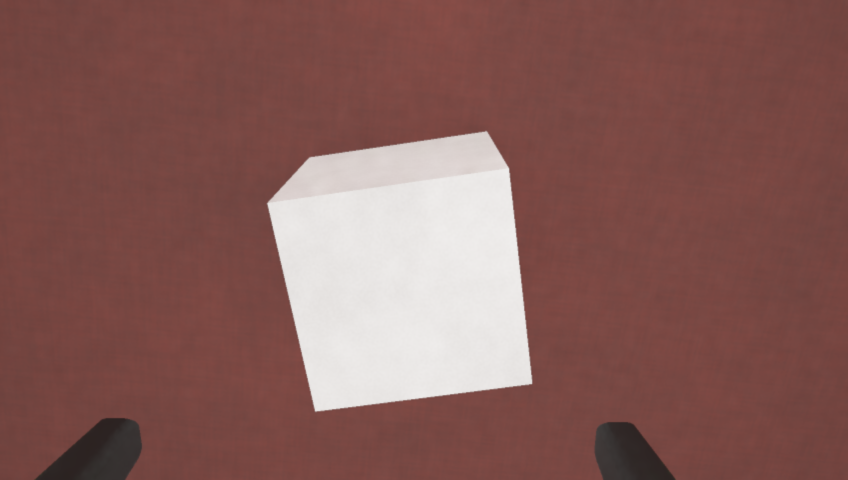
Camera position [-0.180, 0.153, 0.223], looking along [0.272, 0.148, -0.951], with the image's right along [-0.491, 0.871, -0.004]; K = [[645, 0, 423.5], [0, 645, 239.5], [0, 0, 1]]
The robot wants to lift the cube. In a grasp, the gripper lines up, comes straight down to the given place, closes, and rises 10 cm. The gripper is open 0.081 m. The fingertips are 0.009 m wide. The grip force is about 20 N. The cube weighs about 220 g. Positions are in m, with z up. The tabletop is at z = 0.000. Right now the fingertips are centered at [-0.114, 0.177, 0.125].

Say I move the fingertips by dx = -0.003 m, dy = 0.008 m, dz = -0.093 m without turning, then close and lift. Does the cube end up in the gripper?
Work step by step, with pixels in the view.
Open fingertips: [291, 263] and [547, 265]
Their height above the table: 0.032 m
Way in: clear.
The fingers overlap it by 0.030 m from their tips.
Width at the pads: 0.063 m
Once gripped, the pads press on it about 10° from head-on.
Weight: about 220 g
Center of mass: [408, 258], 0.002 m horizontally from the middle of where it's gripped
The pads can hold that.
Answer: Yes.
